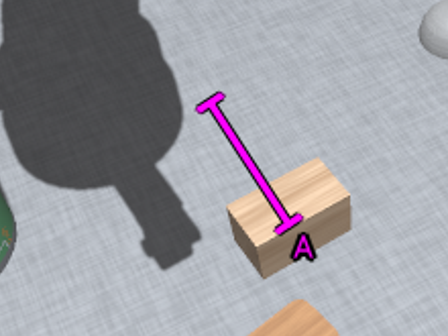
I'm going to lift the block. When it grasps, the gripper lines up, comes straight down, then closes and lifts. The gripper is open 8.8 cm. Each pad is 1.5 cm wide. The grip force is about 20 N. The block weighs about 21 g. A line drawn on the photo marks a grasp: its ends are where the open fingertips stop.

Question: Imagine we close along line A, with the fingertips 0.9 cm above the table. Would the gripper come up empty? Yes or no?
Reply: Yes
